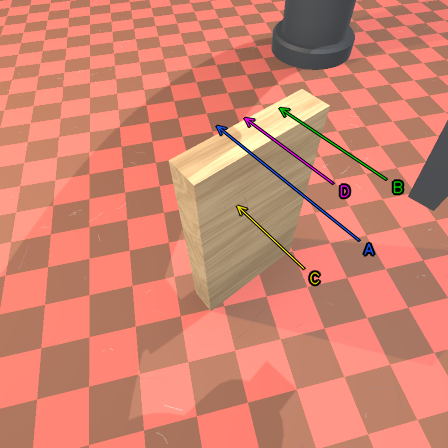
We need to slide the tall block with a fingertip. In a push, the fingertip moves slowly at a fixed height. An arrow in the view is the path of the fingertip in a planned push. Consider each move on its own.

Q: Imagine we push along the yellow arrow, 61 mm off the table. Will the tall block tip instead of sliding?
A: Yes

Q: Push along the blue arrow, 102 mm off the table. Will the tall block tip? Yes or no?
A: Yes
